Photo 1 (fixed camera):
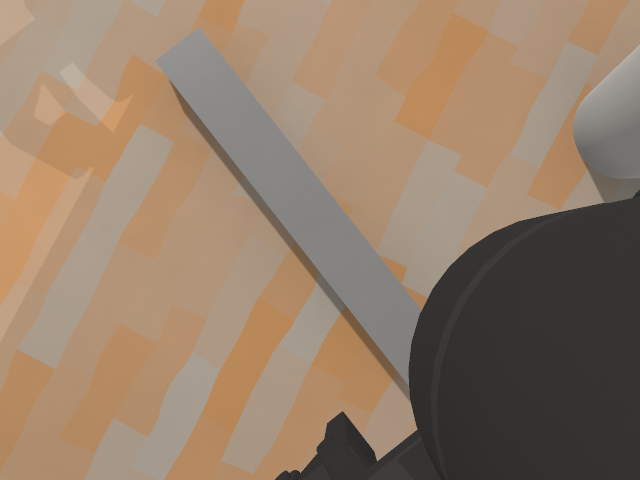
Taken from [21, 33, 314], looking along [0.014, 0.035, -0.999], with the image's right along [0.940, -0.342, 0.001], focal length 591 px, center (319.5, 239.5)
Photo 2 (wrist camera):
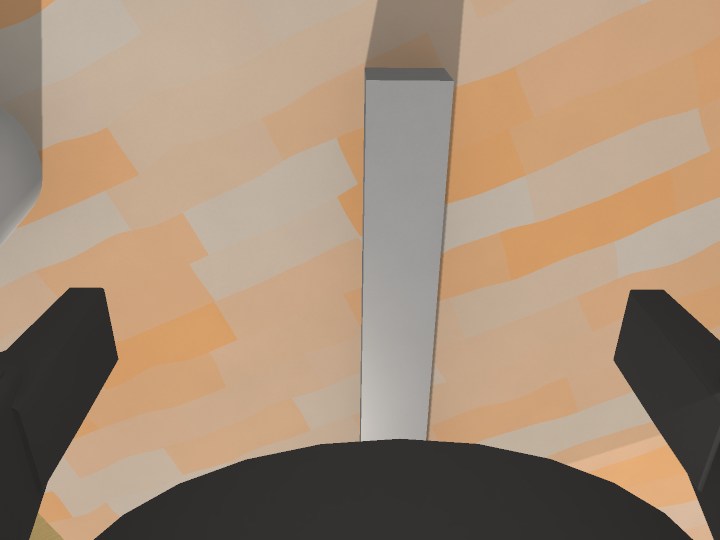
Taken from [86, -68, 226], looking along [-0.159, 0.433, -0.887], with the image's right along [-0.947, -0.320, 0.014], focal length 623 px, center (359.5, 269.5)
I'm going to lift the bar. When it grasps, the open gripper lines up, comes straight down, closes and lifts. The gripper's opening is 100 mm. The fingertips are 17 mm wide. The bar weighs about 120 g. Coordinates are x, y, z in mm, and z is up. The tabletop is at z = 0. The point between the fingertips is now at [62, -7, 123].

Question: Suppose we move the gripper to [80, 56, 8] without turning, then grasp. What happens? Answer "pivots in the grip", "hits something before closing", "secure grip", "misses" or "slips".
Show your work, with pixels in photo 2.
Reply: Open fingertips: [140, 285] and [392, 286]
Their height above the table: 8 mm
Way in: a finger hits the bar at [394, 324].
Answer: hits something before closing

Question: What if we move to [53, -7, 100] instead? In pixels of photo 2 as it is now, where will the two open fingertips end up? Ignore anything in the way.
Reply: [182, 282] and [615, 283]

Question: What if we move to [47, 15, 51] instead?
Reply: [226, 270] and [540, 271]

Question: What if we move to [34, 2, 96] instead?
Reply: [256, 326] and [660, 327]
